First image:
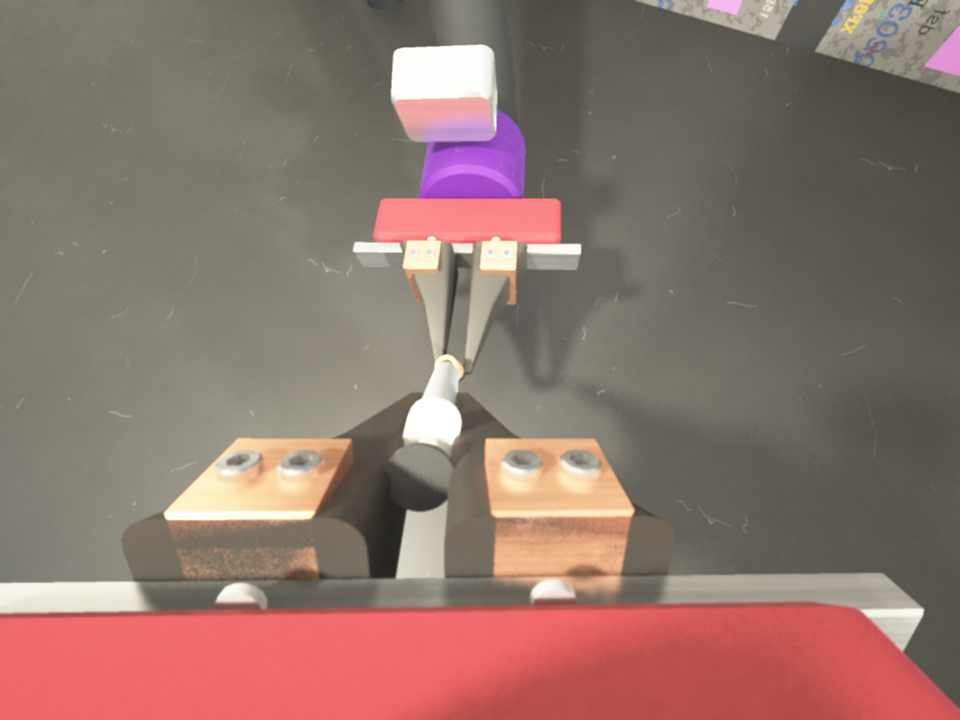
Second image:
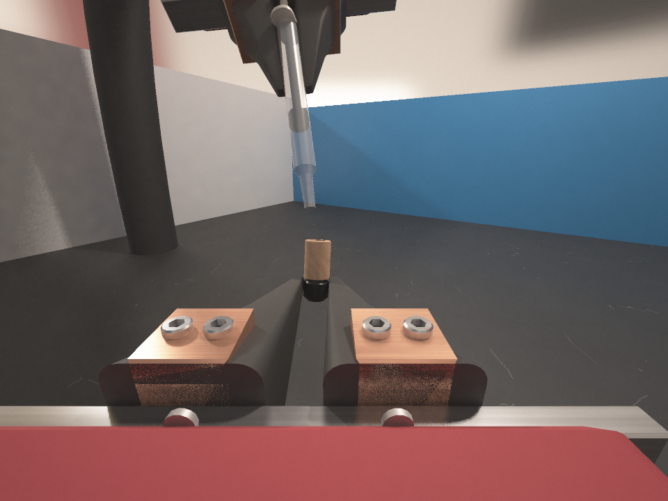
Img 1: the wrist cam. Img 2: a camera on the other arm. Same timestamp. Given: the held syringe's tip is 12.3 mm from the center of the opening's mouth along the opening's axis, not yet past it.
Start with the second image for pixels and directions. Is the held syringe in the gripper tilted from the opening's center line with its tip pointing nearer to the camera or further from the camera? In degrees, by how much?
18° nearer
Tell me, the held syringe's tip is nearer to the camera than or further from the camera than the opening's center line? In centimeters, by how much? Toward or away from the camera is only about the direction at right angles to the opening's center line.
0.19 cm further
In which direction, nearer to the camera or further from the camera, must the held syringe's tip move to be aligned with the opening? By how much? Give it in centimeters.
0.19 cm nearer
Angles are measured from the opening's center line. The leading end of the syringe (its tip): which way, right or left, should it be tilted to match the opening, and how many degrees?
Left, 9°
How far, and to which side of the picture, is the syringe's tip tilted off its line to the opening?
9° to the right
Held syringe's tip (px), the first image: [448, 366]
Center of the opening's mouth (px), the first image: [446, 366]
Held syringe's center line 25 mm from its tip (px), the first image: [445, 378]
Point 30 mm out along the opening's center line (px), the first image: [428, 355]
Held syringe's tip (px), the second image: [310, 208]
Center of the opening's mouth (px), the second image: [318, 240]
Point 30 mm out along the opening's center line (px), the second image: [321, 162]
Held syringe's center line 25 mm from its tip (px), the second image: [302, 151]
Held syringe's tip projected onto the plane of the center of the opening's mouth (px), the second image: [309, 239]
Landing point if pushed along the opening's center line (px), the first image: [454, 370]
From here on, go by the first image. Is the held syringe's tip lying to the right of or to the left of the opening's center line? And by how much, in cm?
0.37 cm right
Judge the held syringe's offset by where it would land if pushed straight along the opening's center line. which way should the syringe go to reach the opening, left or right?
left
